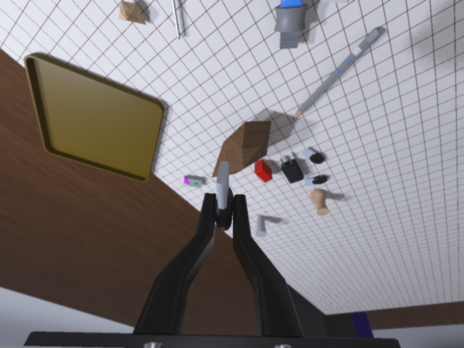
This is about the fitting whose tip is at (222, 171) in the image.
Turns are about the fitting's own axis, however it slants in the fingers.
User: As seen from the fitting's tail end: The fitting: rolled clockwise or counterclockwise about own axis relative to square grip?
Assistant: Counterclockwise
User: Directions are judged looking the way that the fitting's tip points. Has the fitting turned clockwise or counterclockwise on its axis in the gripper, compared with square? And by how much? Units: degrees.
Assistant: 4 degrees counterclockwise
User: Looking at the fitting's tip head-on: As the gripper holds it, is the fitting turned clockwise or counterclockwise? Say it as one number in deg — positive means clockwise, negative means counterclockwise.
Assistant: 4
